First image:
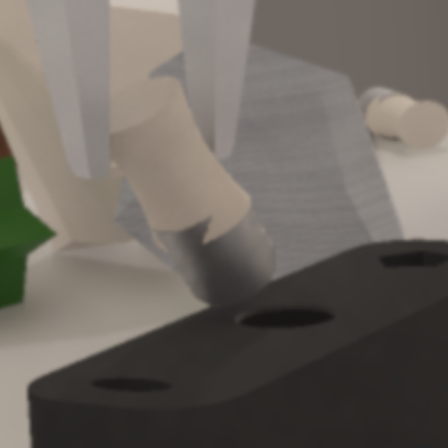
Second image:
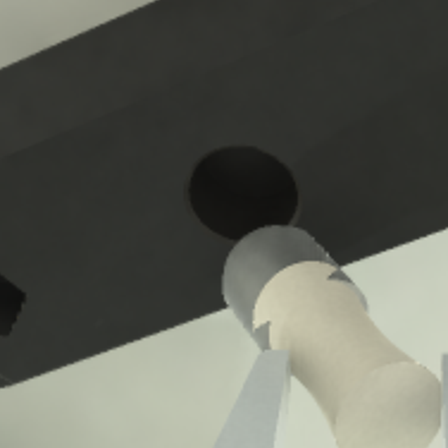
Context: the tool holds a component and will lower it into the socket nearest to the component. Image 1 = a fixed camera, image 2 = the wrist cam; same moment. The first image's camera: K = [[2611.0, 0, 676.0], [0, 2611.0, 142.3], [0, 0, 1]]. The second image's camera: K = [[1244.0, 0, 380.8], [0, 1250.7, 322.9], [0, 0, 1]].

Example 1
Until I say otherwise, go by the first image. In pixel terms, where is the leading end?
(241, 282)
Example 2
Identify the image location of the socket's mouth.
(287, 316)
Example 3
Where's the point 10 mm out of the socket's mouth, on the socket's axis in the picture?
(283, 246)
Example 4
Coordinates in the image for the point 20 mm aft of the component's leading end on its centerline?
(172, 171)
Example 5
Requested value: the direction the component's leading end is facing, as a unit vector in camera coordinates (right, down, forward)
[0.39, 0.79, 0.48]
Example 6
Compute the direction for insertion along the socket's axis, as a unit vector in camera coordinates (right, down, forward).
[0.02, 0.99, 0.17]
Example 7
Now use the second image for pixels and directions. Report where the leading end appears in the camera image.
(265, 265)
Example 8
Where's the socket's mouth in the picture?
(242, 198)
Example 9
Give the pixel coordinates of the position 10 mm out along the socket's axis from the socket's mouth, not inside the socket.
(232, 243)
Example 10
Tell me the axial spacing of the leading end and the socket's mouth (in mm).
4.3
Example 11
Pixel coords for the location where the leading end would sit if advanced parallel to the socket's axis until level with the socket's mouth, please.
(268, 245)
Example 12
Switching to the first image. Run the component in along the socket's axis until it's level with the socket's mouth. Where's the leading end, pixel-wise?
(242, 312)
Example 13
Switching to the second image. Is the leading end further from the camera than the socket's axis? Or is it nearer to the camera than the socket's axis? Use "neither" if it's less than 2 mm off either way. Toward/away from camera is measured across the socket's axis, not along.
further
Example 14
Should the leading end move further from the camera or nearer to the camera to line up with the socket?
nearer
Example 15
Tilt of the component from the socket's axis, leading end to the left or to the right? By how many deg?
30 degrees left
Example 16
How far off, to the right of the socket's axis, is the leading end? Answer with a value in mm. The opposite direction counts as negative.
4.2
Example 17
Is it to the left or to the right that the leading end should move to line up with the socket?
left
